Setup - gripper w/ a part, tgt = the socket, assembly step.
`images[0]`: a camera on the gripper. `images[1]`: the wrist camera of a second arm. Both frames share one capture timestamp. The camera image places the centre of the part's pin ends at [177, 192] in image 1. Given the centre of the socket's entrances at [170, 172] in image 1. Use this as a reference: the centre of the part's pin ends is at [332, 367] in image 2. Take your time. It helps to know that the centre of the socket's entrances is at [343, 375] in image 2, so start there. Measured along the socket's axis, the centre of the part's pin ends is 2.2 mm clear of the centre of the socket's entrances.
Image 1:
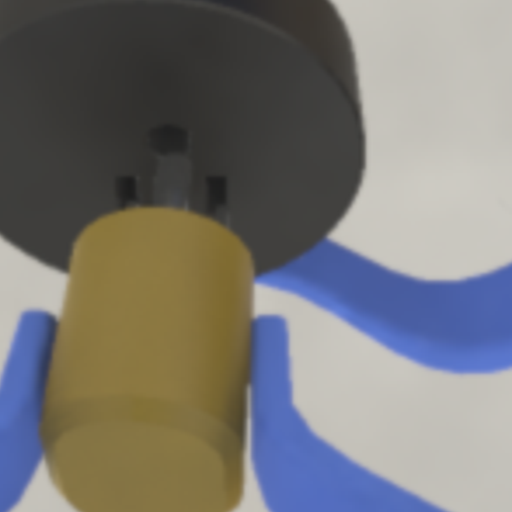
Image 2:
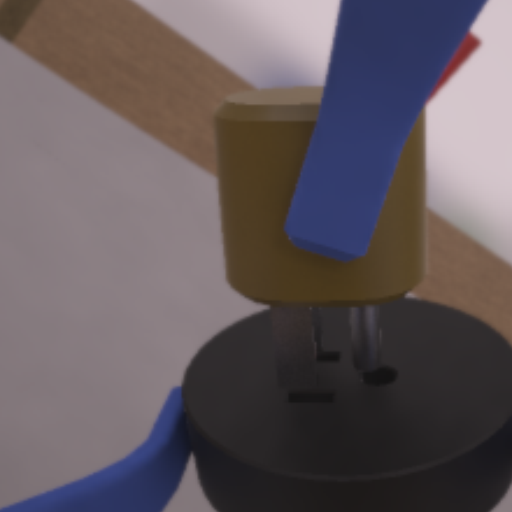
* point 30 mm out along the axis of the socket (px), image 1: [159, 346]
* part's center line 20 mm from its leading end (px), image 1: [163, 304]
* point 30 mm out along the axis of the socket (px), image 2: [333, 212]
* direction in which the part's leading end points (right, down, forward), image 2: [0.02, 0.98, 0.20]
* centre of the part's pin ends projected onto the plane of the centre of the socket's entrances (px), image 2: [333, 378]
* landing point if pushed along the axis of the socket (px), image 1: [177, 181]

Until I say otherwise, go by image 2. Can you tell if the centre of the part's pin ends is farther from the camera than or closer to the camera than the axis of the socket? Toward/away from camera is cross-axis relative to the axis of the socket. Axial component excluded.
closer

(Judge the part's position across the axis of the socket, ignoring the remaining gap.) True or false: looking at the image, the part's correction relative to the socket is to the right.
True

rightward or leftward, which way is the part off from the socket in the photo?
leftward

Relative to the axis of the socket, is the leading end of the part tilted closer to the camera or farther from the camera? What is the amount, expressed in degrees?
3° closer

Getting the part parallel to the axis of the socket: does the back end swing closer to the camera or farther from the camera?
closer

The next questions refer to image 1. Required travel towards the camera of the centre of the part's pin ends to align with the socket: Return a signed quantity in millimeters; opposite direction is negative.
1.7

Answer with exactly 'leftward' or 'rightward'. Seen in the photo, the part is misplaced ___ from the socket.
rightward

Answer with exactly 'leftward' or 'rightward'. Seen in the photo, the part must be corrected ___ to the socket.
leftward
